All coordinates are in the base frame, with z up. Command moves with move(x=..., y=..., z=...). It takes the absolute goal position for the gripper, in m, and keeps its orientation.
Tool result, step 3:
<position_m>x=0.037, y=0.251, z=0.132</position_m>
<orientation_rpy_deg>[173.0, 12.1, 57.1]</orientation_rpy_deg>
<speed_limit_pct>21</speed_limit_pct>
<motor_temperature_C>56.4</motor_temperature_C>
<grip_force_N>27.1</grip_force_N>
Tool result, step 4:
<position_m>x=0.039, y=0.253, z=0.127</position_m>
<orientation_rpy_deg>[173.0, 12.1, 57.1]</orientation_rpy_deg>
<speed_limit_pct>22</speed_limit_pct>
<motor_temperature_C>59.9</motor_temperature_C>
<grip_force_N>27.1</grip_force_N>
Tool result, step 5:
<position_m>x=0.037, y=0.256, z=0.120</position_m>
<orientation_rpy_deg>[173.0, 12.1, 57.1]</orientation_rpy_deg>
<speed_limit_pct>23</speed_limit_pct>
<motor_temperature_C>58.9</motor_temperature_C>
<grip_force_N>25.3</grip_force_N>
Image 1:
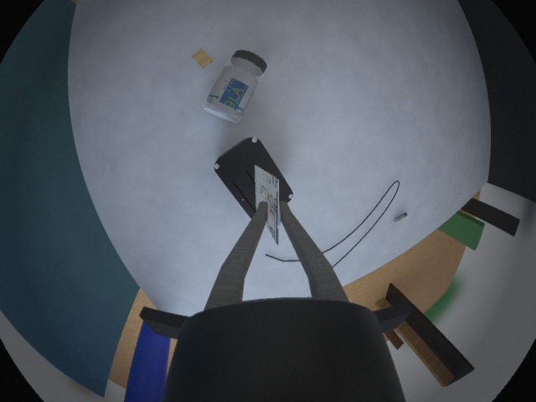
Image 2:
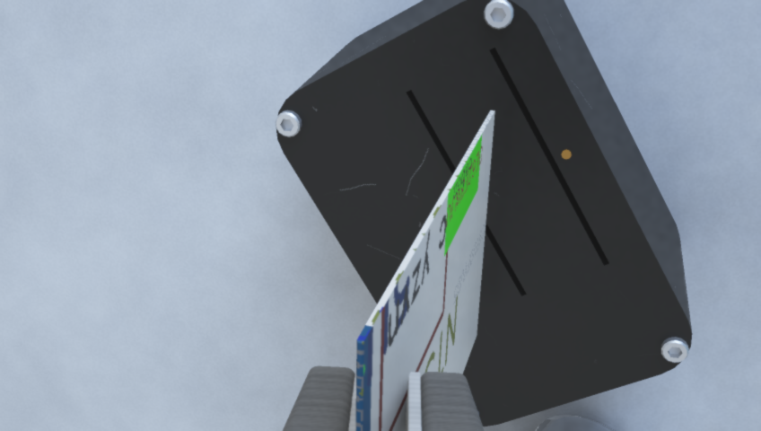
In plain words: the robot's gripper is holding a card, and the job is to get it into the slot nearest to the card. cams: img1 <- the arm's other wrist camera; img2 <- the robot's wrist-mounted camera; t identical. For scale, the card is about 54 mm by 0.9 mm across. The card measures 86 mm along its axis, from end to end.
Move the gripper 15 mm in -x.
move(x=0.022, y=0.256, z=0.120)
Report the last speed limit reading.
23%
